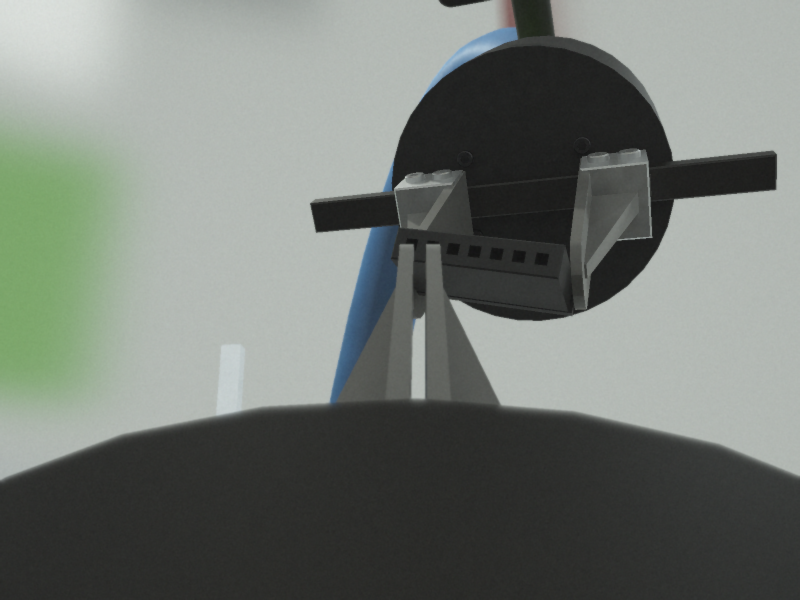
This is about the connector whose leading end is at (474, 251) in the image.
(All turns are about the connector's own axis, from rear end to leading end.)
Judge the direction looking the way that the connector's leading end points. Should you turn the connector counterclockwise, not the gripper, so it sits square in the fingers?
no

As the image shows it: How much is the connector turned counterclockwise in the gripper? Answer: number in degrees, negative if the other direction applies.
-12

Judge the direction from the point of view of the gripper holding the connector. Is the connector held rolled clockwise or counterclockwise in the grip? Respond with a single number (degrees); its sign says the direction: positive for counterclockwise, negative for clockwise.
+12
